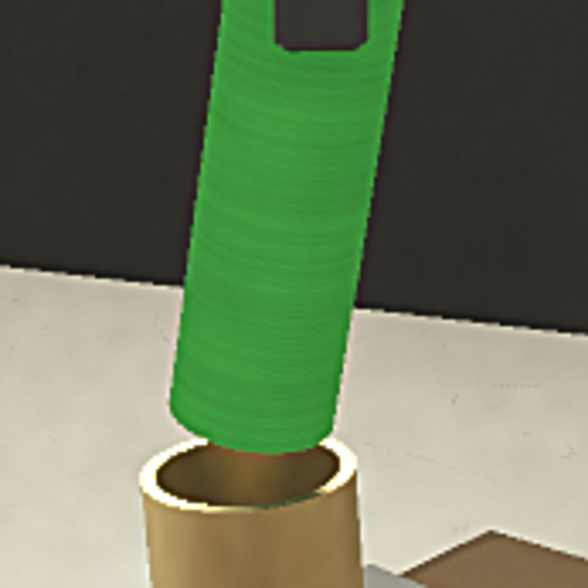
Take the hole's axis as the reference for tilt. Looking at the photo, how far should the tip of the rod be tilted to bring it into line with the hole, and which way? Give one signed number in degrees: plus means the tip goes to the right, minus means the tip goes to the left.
11.8°
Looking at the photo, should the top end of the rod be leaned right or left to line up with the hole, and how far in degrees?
Left, 11.8°
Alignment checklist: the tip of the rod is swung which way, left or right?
left
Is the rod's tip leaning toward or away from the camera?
It's leaning away from the camera.
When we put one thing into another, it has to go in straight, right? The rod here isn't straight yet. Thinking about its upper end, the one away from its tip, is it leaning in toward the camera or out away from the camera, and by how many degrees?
In toward the camera, 6.7 degrees.
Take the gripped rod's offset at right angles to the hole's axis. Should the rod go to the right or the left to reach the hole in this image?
The left
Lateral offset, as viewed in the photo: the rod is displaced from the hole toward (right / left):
Right
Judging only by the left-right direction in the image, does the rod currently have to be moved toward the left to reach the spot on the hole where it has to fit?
Yes
